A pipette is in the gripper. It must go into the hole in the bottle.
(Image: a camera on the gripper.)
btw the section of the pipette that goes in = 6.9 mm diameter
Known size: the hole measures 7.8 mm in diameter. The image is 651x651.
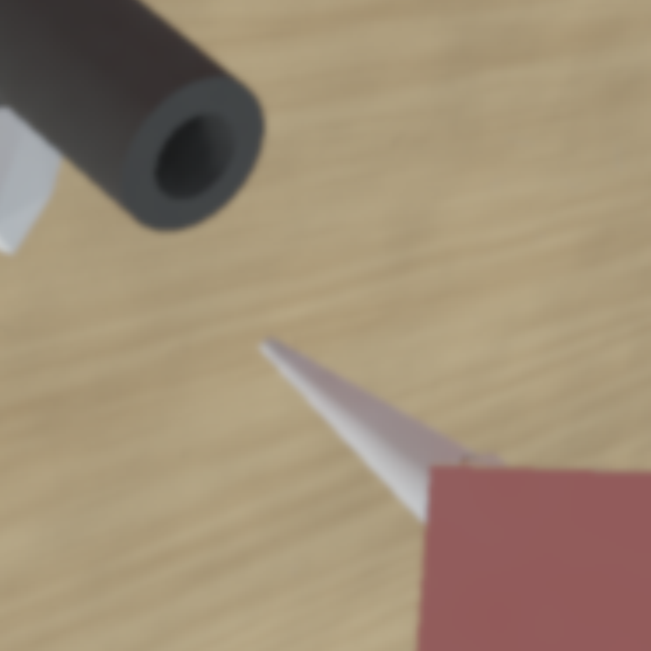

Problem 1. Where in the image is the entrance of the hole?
(195, 157)

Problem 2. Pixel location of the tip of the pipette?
(267, 343)

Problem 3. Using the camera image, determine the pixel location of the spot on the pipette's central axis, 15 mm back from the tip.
(395, 444)

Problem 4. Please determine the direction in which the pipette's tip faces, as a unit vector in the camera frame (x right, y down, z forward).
[-0.75, -0.58, 0.31]

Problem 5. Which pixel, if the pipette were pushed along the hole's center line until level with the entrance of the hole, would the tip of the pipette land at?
(196, 280)

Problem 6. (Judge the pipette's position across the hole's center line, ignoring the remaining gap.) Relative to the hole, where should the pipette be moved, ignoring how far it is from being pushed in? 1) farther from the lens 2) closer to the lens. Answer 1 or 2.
2

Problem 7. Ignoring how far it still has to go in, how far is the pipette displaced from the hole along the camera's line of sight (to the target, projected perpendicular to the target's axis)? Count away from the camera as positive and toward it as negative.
+10.3 mm

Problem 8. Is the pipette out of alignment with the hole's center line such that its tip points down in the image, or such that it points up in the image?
Down
